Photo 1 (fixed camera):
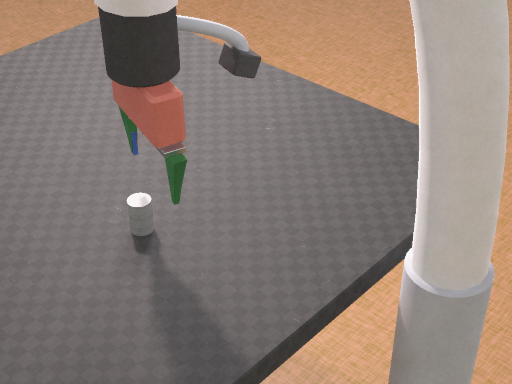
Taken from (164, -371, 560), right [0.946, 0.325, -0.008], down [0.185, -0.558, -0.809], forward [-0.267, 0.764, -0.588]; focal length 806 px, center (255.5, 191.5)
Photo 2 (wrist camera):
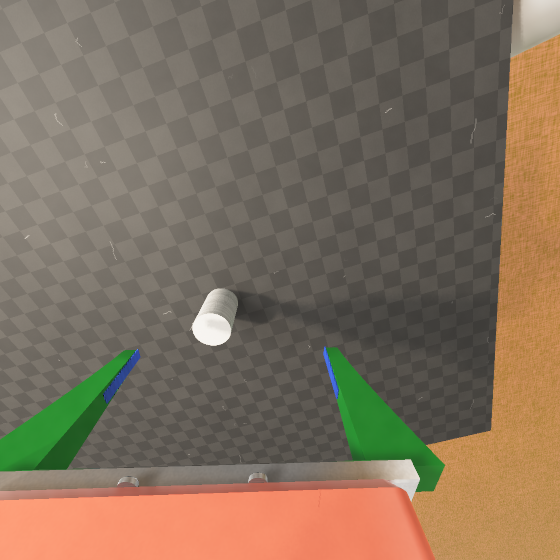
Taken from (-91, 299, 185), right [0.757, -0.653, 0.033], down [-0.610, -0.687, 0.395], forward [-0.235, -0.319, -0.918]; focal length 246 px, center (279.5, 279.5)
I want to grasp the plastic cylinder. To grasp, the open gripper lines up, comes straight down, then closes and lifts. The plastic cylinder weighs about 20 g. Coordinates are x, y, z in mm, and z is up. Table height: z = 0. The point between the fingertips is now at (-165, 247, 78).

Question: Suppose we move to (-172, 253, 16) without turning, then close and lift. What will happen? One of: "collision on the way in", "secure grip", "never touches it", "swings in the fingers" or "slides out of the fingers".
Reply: slides out of the fingers

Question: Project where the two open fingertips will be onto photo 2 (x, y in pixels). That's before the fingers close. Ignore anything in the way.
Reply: (167, 298) and (296, 298)

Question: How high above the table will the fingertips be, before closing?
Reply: 16 mm

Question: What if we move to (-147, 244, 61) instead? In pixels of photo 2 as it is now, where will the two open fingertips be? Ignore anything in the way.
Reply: (178, 319) and (345, 318)

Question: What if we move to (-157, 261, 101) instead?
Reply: (95, 360) and (329, 356)
